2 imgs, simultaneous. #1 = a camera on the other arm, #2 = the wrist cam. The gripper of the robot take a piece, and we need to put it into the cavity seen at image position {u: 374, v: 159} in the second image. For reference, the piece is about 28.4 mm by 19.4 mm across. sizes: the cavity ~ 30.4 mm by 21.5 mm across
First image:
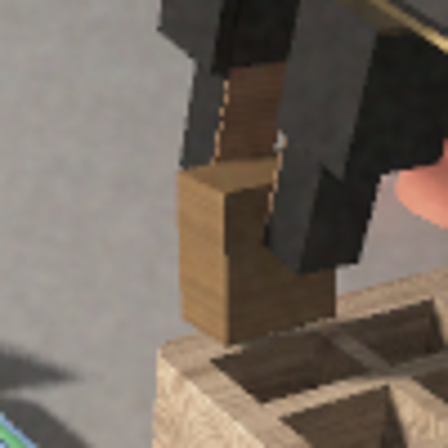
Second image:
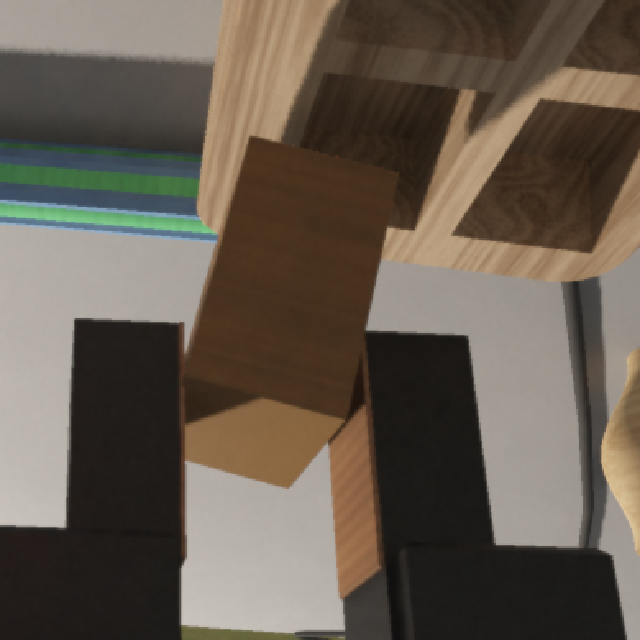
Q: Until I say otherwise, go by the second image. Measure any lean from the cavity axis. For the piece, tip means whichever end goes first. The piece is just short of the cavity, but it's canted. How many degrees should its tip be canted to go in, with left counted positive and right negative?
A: +8°
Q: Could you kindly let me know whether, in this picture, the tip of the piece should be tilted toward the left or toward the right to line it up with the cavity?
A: The tip should be tilted toward the left.
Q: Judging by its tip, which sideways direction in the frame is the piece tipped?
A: Right
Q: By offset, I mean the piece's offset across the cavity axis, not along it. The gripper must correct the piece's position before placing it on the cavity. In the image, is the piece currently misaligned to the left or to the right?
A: To the left
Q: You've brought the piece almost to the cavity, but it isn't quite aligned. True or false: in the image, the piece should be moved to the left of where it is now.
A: False
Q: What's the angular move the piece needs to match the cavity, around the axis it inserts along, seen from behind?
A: 2 degrees counterclockwise
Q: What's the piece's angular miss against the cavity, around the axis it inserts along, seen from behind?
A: 2 degrees clockwise
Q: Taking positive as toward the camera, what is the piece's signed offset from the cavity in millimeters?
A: -1.2 mm
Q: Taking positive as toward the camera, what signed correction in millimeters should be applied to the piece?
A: +1.2 mm
